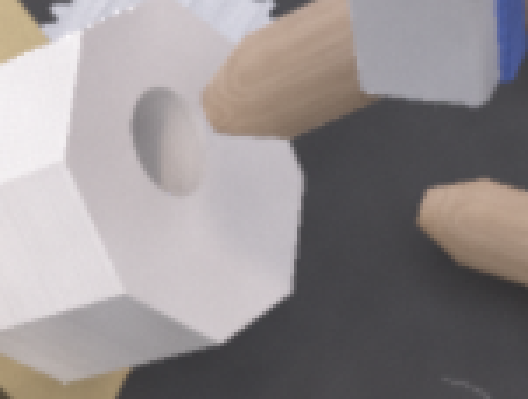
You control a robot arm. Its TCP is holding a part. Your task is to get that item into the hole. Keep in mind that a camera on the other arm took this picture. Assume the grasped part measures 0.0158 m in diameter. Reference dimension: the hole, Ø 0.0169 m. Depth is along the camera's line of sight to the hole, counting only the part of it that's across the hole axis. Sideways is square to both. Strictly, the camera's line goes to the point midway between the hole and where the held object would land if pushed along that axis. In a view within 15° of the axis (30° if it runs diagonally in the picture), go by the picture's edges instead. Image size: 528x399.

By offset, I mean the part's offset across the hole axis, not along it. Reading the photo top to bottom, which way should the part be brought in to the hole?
Toward the bottom
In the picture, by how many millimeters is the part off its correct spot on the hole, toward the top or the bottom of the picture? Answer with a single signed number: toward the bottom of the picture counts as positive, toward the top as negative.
-2.0 mm
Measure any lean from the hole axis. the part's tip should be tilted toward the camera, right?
no
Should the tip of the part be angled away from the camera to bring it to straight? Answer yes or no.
yes
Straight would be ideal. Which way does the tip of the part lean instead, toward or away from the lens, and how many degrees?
Toward the lens, 18°
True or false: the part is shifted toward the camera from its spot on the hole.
True
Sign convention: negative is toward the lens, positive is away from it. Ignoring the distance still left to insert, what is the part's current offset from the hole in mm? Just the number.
-4.1
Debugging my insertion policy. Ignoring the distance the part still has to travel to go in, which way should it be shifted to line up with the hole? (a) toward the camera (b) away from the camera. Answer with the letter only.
b
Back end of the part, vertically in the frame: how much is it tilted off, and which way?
4°, up
